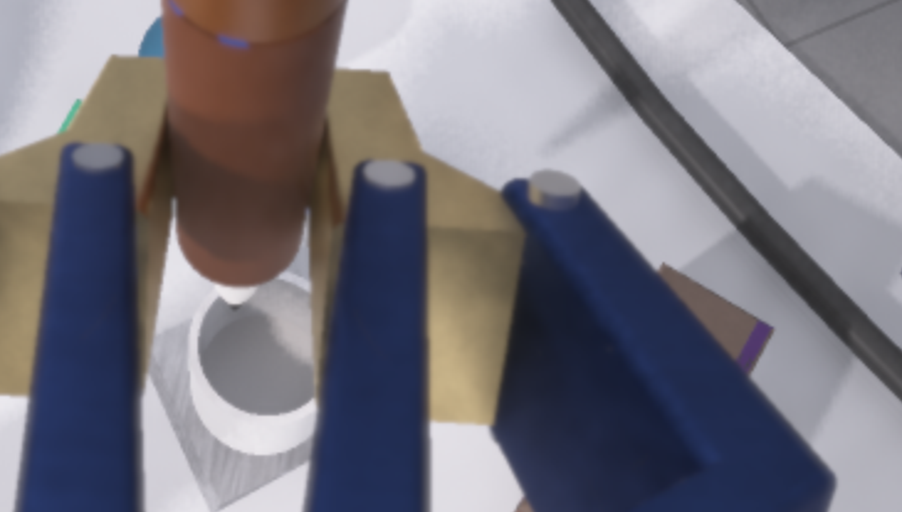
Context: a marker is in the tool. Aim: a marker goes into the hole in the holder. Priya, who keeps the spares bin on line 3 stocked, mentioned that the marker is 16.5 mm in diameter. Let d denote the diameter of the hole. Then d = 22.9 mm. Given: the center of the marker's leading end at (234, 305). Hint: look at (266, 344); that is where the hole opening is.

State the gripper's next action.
Shift the marker 5.7 mm right. Then guide it straight in.
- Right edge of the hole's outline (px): (335, 352)
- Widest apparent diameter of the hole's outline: 139 px
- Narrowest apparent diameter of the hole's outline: 136 px
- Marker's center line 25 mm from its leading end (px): (238, 247)
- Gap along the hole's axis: 17.0 mm
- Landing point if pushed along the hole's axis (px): (232, 337)
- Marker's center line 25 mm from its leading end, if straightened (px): (237, 247)
